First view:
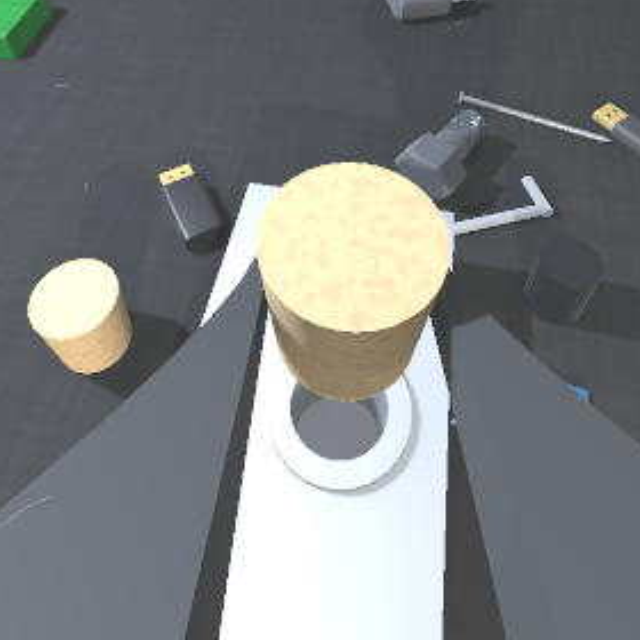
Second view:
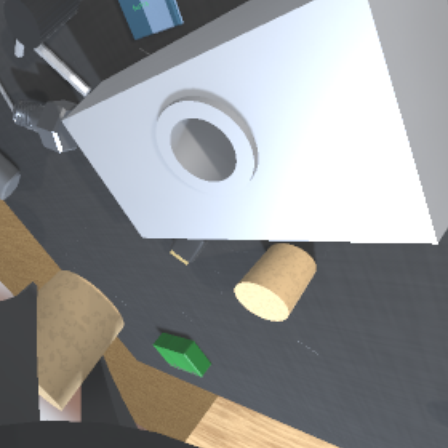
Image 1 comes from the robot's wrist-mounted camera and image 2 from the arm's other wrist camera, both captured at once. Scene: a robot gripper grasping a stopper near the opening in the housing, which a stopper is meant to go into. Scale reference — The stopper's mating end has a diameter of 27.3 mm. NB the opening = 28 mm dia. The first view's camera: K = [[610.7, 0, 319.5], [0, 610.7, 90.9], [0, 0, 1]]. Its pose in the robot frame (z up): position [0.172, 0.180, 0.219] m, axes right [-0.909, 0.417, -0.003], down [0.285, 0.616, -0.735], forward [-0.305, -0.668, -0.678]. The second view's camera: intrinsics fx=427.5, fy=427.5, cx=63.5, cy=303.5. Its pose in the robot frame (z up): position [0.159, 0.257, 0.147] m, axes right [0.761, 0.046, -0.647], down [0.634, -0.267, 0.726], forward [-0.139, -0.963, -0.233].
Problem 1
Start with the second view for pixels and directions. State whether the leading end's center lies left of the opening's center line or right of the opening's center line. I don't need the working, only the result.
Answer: Right
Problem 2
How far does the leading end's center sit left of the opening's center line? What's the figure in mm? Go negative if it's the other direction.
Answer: -4.8
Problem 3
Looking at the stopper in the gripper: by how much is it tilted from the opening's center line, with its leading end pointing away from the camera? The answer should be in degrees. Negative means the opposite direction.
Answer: 2
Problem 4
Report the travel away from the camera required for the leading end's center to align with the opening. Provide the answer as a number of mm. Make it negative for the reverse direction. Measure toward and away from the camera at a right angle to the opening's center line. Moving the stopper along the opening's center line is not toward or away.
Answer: 13.2
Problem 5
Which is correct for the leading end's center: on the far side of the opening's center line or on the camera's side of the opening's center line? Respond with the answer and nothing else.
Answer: Camera's side
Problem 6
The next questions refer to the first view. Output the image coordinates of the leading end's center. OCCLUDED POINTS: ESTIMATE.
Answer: (345,327)
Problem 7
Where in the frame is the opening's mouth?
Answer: (339,405)
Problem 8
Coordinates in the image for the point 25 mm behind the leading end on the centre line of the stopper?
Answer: (351,255)
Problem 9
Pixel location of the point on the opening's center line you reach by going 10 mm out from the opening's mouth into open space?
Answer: (339,391)
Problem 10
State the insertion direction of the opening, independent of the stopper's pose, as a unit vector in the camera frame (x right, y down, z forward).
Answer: [0.00, 0.73, 0.68]
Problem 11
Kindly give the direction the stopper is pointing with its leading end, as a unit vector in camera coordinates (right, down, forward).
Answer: [-0.01, 0.72, 0.70]
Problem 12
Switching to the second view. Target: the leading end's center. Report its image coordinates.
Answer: (89,300)
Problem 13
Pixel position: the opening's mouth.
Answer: (201,151)
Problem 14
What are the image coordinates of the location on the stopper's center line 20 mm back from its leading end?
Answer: (46,350)
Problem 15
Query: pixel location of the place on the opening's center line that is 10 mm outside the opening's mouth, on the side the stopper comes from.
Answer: (186,169)
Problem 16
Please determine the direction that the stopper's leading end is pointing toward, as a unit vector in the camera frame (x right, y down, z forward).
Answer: [0.64, -0.72, 0.26]
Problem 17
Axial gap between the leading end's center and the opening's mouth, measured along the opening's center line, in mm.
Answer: 75.9 mm
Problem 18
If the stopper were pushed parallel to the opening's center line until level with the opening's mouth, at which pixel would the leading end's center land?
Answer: (229,140)
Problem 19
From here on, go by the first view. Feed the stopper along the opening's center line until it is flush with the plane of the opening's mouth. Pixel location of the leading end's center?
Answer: (338,461)
